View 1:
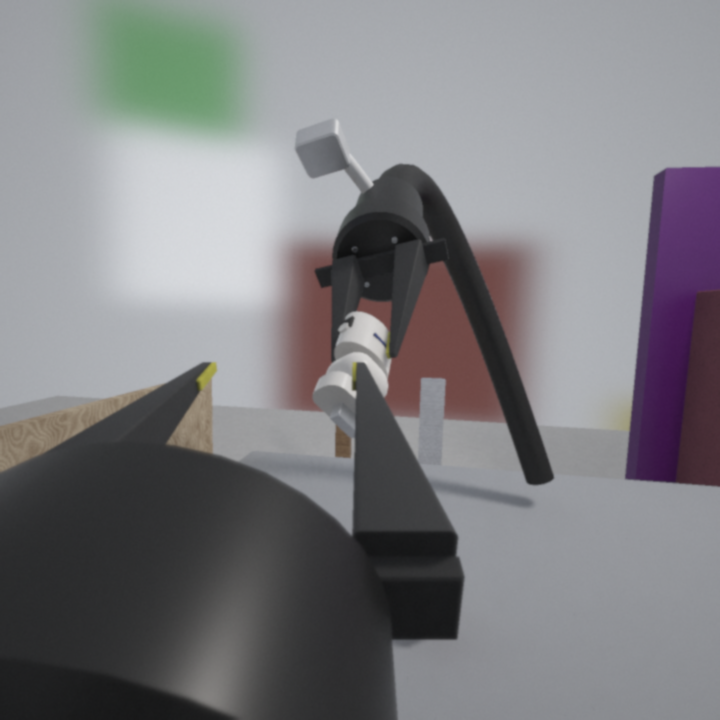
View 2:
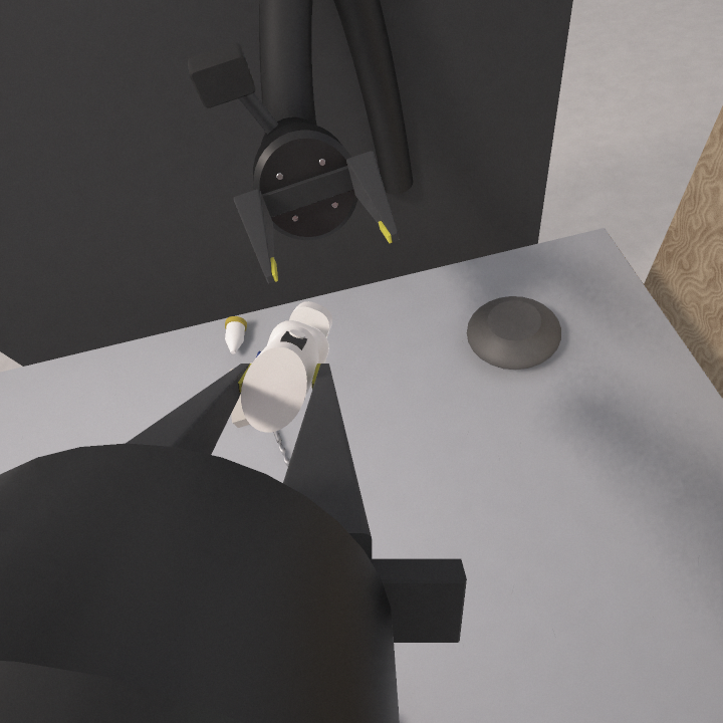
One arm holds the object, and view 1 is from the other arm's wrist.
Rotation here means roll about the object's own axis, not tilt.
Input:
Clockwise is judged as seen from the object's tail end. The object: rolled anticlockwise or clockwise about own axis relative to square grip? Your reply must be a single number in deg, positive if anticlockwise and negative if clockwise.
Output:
-21

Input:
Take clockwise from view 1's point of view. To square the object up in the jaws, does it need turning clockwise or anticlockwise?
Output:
clockwise
